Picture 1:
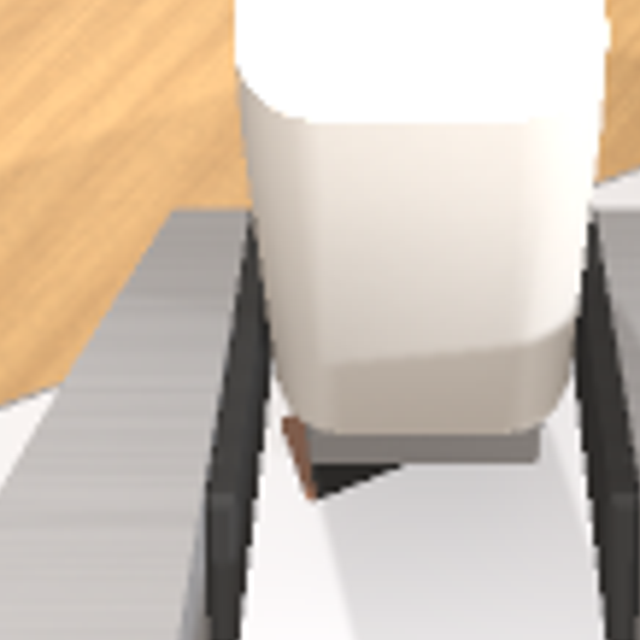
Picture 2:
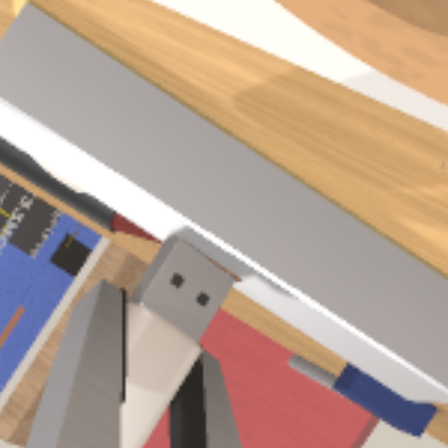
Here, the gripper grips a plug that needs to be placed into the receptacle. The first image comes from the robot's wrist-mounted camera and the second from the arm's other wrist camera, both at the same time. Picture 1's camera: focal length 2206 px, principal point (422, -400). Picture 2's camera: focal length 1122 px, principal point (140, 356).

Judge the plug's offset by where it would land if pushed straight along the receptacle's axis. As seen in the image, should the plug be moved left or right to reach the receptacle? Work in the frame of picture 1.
Left
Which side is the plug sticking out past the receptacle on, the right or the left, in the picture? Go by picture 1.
right
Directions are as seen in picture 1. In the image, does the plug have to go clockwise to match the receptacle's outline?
No.
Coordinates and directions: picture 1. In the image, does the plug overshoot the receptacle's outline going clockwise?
Yes.
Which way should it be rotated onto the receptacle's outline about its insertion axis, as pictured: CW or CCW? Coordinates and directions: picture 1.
CCW
